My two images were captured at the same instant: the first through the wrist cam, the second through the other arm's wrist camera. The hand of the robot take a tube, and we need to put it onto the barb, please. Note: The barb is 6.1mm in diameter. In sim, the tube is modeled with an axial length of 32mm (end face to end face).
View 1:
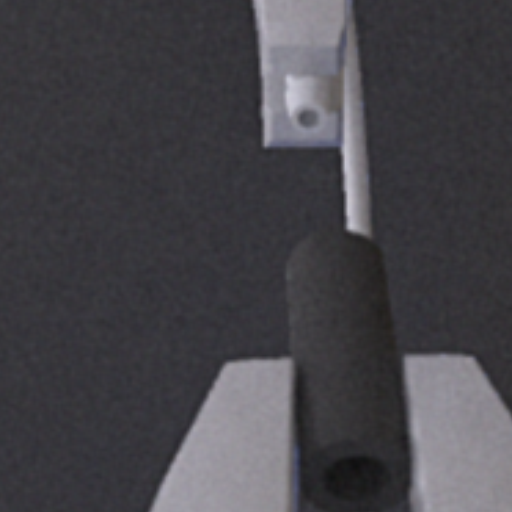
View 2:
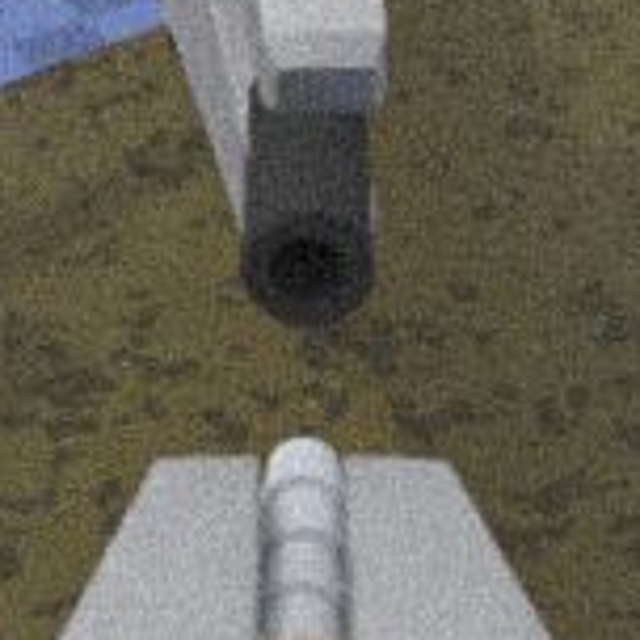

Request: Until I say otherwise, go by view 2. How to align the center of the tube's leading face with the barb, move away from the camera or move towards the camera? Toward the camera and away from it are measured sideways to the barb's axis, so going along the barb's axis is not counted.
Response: Towards
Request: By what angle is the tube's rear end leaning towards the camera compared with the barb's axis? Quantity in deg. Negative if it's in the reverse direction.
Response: -2
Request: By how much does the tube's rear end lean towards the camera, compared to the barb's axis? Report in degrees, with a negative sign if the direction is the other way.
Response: -2
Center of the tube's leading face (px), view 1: (335, 266)
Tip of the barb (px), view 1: (309, 118)
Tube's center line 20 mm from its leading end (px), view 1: (348, 392)
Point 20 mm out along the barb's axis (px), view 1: (310, 214)
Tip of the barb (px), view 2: (303, 465)
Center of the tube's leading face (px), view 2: (307, 270)
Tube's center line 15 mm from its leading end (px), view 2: (307, 183)
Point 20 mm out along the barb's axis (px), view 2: (305, 305)
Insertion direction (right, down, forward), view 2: [-0.05, 0.51, -0.86]
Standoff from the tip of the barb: 29.3 mm
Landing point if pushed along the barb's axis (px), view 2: (305, 497)
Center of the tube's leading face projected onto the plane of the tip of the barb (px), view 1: (330, 119)
